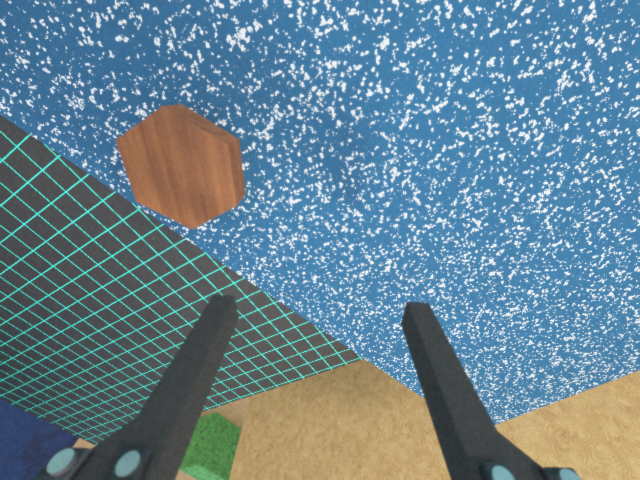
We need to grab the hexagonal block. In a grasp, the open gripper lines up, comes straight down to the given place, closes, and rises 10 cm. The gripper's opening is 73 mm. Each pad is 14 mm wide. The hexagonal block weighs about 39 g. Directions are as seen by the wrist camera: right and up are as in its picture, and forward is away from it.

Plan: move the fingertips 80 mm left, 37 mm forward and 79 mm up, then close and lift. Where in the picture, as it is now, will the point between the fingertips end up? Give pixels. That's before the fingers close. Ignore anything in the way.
[182, 157]

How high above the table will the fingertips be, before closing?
12 mm

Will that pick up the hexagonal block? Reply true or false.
true
